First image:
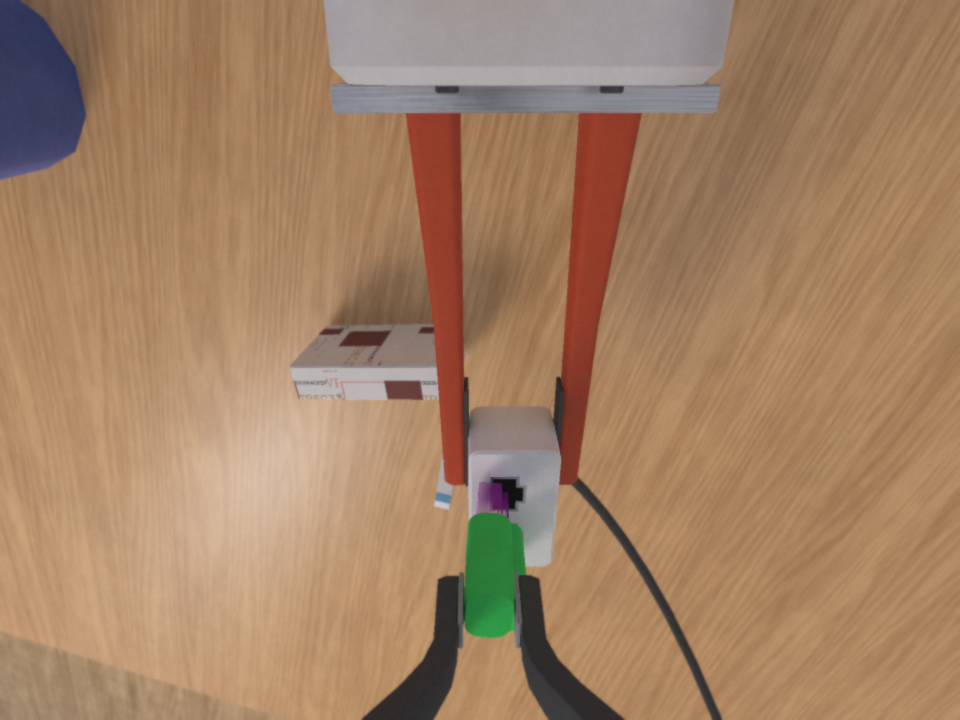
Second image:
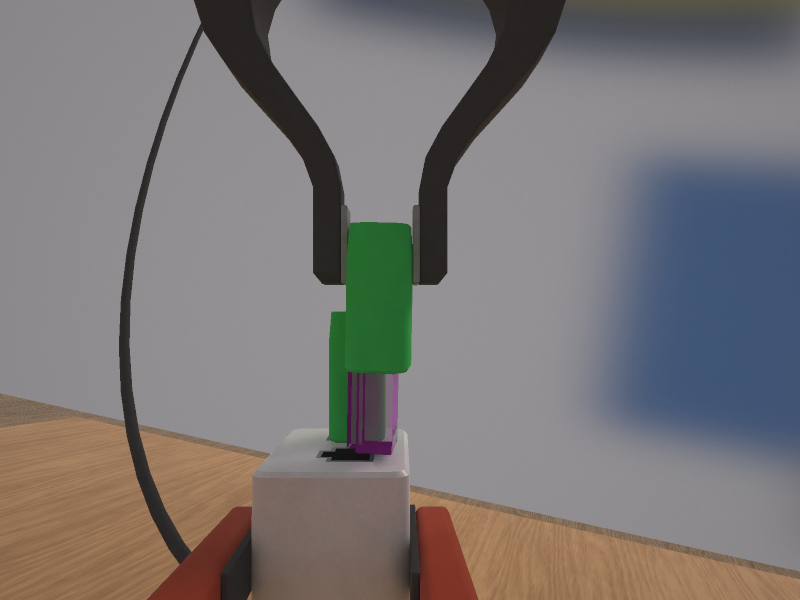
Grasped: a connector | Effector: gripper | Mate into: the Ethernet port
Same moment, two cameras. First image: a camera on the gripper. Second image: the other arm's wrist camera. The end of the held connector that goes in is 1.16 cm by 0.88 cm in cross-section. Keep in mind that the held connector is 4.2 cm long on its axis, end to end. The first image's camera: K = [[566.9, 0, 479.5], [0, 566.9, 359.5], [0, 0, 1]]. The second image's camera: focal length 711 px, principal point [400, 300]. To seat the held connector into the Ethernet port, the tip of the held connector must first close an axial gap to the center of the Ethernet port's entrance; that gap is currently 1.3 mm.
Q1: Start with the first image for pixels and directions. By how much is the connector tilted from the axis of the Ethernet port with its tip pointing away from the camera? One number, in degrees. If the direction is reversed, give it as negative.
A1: +2
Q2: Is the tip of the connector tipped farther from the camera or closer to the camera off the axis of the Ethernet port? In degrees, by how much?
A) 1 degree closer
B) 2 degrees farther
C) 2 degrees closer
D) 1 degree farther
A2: B
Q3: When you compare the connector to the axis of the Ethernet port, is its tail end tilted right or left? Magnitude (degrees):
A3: 1 degree left
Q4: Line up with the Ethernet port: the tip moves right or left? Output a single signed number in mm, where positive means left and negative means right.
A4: -5
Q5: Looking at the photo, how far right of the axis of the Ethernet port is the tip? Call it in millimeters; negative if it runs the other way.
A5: -5
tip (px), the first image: [488, 497]
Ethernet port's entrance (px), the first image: [504, 494]
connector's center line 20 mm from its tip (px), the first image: [488, 546]
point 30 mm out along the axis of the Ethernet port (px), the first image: [509, 574]
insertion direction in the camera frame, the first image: [-0.01, -0.48, 0.88]
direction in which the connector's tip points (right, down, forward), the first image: [0.01, -0.44, 0.90]
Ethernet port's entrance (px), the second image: [352, 454]
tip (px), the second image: [377, 447]
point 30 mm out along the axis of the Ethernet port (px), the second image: [352, 296]
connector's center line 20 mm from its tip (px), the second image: [379, 342]
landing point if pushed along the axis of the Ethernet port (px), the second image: [377, 454]
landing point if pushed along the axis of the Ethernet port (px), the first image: [488, 494]
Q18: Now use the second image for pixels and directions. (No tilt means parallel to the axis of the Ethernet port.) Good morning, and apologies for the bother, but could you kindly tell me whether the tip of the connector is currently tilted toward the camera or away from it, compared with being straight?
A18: Away
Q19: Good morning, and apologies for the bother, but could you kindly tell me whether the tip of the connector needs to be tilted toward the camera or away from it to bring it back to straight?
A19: Toward
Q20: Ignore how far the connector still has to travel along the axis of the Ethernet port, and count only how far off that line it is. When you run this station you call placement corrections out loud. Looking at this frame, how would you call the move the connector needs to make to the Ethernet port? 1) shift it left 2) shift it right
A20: 1
